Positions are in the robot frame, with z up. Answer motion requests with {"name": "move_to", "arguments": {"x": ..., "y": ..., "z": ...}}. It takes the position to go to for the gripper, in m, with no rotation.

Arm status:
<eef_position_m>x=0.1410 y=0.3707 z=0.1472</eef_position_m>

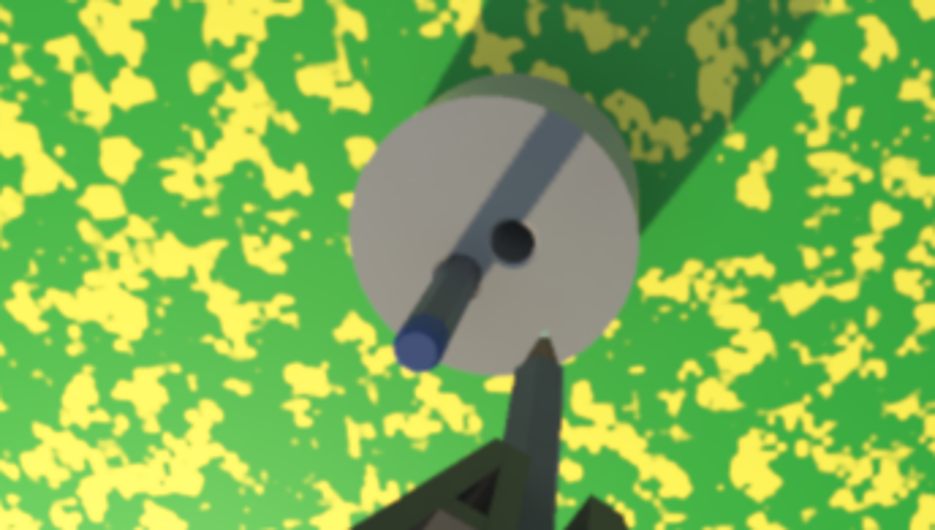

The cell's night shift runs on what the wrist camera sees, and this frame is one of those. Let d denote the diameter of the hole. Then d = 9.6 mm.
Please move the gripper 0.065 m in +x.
{"name": "move_to", "arguments": {"x": 0.2060, "y": 0.3707, "z": 0.1472}}
